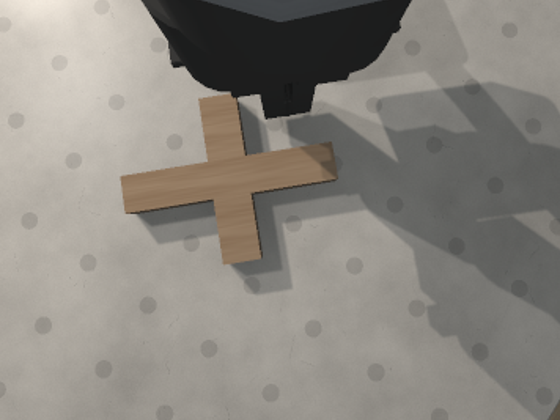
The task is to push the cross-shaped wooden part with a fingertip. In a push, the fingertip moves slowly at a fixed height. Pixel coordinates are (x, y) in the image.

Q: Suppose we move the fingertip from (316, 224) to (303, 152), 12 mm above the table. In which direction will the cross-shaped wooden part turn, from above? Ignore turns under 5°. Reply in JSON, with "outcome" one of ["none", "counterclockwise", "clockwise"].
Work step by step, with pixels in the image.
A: In the image, it goes mostly up.
The center of mass is at (231, 178).
The push's line passes right of the center of mass.
Pushing up, right of the center of mass, turns it counterclockwise.
Answer: {"outcome": "counterclockwise"}
